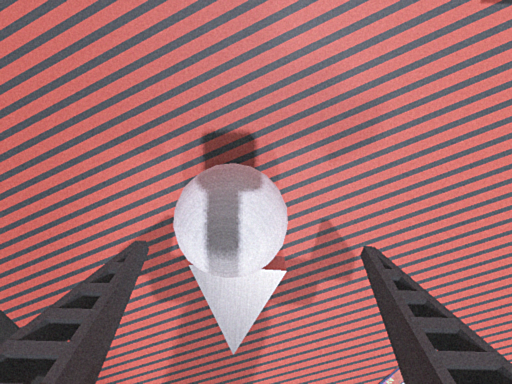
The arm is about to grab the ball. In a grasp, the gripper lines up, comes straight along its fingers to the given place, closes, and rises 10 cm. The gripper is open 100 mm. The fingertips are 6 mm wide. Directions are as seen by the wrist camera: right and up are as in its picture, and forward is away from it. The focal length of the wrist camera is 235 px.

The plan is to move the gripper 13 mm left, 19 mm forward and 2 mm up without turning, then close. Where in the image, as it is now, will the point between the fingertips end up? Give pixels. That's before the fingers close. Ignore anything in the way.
(231, 236)

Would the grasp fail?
No

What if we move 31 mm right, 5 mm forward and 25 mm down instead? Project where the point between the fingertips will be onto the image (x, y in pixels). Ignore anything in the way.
(319, 298)

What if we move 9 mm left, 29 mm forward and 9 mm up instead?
(238, 220)

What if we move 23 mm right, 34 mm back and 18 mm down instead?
(327, 330)
